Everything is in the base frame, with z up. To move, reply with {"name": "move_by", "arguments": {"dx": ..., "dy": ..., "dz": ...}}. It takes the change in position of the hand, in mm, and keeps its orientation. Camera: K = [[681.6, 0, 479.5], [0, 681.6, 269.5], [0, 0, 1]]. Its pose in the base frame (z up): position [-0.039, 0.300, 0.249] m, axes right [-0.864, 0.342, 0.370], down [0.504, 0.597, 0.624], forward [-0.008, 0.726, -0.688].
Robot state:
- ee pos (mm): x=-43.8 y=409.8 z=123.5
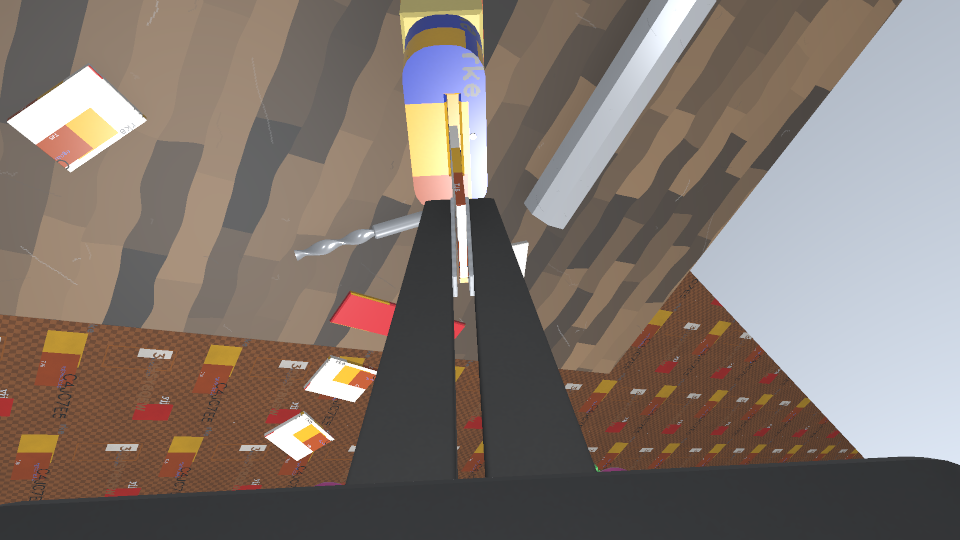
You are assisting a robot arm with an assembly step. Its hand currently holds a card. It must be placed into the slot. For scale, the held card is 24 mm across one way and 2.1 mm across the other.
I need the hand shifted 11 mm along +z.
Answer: {"name": "move_by", "arguments": {"dx": 0.0, "dy": 0.0, "dz": 11.0}}
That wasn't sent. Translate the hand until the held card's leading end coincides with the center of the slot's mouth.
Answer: {"name": "move_by", "arguments": {"dx": -4.4, "dy": 1.7, "dz": -13.2}}
